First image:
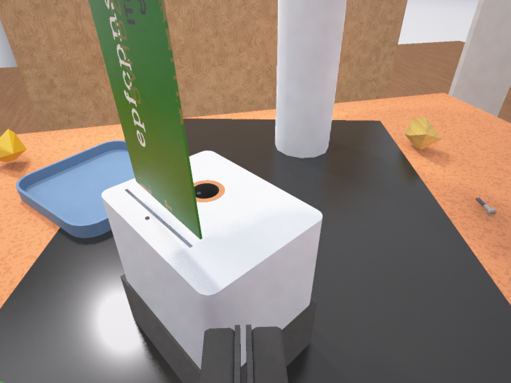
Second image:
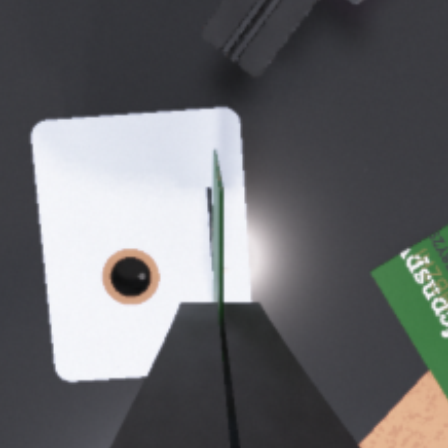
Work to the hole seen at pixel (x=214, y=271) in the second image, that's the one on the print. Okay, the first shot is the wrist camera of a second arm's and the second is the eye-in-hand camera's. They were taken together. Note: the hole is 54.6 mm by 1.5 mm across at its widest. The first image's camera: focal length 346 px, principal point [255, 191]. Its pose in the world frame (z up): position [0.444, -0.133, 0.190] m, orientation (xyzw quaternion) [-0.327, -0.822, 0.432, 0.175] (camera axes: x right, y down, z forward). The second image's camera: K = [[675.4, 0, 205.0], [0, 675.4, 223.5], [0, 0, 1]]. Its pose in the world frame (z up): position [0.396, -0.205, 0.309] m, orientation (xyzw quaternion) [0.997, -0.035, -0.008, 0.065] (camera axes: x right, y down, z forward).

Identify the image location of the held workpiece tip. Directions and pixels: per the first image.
[164, 206]
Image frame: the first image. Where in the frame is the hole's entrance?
[155, 214]
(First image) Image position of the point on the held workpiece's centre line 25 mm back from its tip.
[152, 148]
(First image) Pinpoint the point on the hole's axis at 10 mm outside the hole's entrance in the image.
[151, 195]
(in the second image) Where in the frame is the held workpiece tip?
[214, 238]
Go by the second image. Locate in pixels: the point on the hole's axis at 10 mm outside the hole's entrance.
[214, 277]
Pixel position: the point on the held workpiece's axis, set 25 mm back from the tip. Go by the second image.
[215, 258]
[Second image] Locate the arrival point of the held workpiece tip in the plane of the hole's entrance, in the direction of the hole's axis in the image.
[214, 232]
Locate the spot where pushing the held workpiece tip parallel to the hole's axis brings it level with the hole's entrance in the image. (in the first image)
[169, 229]
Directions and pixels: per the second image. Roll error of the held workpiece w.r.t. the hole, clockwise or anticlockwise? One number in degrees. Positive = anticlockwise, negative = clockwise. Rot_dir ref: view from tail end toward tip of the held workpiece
-4.1
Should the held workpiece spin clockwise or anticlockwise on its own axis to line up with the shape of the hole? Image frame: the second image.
Anticlockwise
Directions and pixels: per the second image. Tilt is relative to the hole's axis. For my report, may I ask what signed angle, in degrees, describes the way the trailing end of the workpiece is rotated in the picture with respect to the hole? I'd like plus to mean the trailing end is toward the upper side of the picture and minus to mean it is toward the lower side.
-3.6°
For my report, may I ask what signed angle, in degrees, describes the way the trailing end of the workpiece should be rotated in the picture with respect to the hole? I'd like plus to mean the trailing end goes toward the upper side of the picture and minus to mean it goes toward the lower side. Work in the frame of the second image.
+3.6°
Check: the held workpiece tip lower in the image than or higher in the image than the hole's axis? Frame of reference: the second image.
Higher
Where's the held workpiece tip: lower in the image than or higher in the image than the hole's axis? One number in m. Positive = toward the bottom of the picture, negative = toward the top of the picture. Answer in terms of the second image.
-0.0125
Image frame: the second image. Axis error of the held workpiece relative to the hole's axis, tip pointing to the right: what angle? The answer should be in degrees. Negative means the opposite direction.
-0.6
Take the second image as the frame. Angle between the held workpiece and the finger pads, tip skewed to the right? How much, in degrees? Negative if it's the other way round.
0.0
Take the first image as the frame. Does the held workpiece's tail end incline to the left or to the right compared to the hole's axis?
Left
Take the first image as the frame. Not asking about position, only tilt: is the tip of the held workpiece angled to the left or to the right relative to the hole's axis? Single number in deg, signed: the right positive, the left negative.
1.8
